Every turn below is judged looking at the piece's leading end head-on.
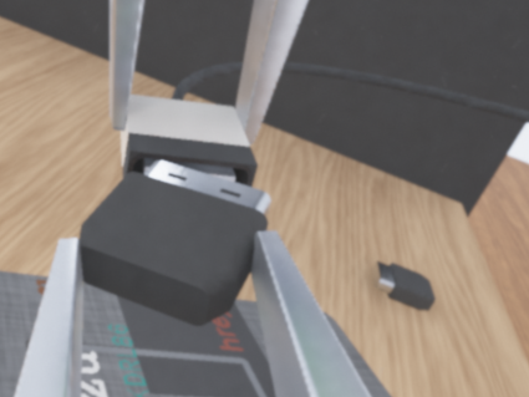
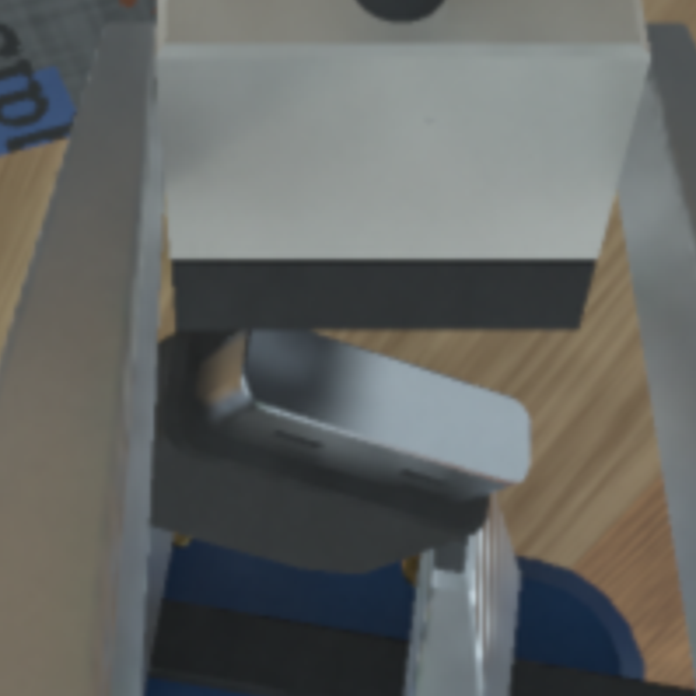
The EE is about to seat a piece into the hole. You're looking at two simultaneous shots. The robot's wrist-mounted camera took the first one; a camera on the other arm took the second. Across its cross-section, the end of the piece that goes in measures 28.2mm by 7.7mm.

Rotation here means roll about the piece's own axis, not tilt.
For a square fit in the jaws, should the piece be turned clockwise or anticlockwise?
clockwise
